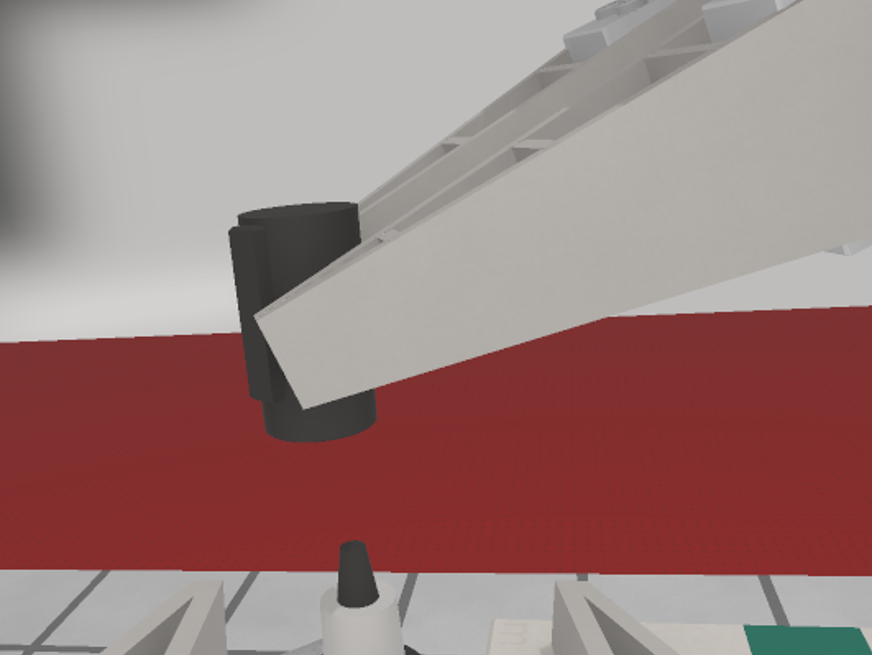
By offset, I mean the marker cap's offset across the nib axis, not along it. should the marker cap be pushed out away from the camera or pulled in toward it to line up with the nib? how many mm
pulled in toward the camera, 2 mm
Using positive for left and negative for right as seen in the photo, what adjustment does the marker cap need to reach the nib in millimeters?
-3 mm
